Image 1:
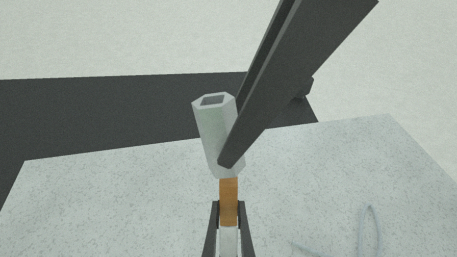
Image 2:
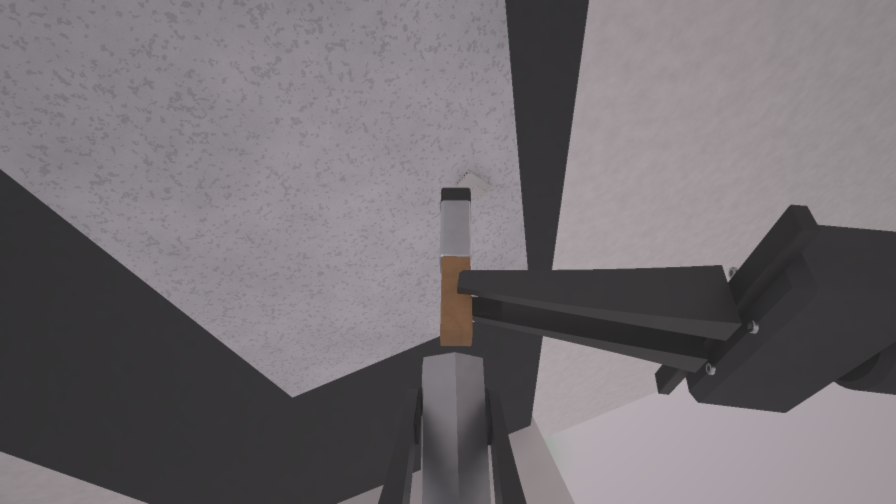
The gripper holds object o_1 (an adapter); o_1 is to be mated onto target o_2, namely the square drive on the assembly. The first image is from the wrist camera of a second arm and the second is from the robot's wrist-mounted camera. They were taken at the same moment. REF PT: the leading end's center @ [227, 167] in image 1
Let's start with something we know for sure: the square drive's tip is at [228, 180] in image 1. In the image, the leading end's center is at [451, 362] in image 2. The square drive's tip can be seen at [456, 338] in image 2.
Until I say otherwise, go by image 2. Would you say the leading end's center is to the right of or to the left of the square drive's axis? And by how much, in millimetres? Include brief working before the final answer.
Leading end at [451, 362], square drive at [456, 338]
Gap along the axis ≈ 10.0 mm
Pushed straight on, it lands at [451, 339]
Its miss has a component of 4.4 px to the left
Scale that way ≈ 2.51 px/mm
Offset = 4.4 / 2.51 = 1.8 mm
Answer: 1.8 mm left
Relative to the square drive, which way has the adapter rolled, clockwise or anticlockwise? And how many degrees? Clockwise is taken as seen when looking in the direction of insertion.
5 degrees clockwise
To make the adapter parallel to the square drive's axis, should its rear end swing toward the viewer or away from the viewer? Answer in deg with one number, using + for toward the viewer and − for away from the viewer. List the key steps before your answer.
If it were straight, the adapter would be seen about 63° from end-on
It's seen about 73° from end-on
Its rear end leans 73 - 63 = 10° away from the viewer, so its leading end points toward the viewer
Answer: +10
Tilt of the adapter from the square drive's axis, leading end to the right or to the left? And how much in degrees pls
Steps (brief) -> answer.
Leading end at [451, 362]
30 mm back along its center line: [453, 446]
If it were straight, that would be at [451, 443]
The difference has a component of 2.1 px to the right
At about 2.89 px/mm, that's 2.1 / 2.89 = 0.7 mm
Its rear end leans asin(0.7 / 30) = 1° that way, so its leading end points to the left
Answer: 1 degree left
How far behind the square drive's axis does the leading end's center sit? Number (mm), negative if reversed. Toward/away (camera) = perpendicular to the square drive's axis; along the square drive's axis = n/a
+0.7
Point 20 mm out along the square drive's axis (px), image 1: [228, 156]
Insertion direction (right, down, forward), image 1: [0.00, 0.89, 0.46]
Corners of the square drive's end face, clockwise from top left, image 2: [440, 329], [472, 330], [471, 346], [440, 345]
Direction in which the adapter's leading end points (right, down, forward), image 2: [-0.02, -0.86, 0.51]
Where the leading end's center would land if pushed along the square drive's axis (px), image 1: [227, 179]
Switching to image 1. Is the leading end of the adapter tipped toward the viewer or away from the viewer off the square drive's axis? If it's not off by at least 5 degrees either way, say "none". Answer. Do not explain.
none
